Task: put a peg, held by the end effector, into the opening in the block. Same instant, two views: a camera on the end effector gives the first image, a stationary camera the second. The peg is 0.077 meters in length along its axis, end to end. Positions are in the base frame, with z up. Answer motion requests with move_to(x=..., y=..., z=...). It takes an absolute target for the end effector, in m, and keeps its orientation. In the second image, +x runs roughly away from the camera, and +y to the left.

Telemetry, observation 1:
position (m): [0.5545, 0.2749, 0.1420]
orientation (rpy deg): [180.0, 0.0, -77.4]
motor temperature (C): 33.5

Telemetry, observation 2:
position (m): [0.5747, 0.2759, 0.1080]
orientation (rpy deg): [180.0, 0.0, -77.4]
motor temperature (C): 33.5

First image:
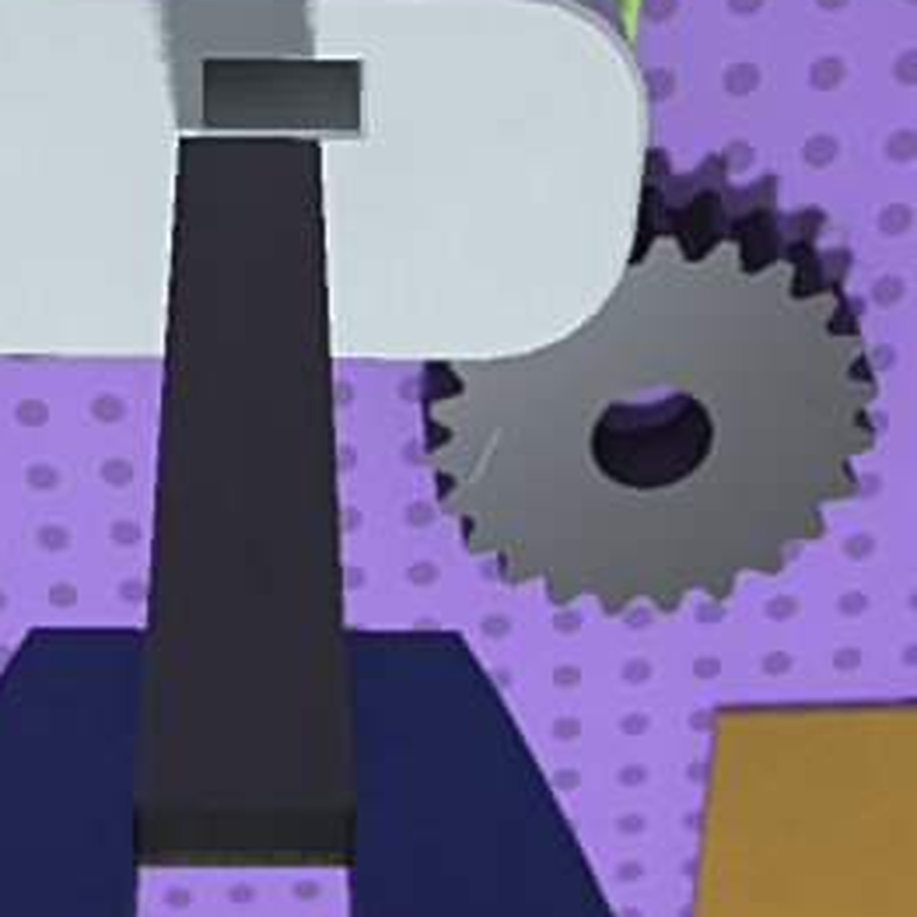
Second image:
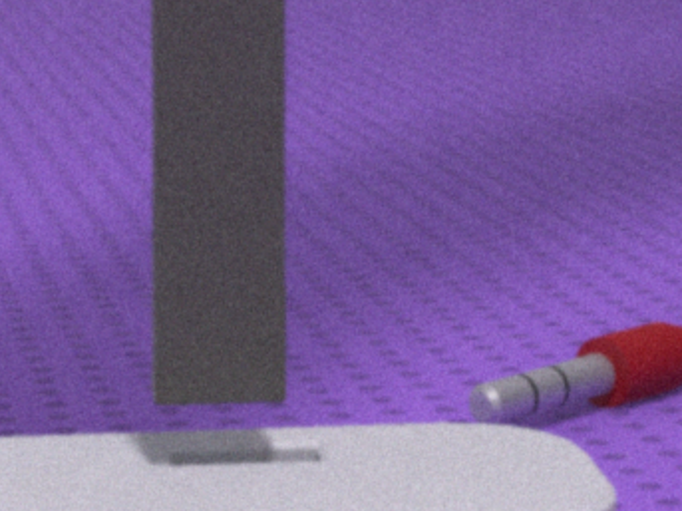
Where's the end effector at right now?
[0.5747, 0.2759, 0.1080]
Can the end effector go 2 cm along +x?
move_to(x=0.5947, y=0.2759, z=0.1080)
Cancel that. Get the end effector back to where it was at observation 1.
move_to(x=0.5545, y=0.2749, z=0.1420)
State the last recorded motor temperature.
33.5 C
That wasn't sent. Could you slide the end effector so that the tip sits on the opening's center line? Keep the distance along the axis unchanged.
move_to(x=0.5782, y=0.2740, z=0.1080)
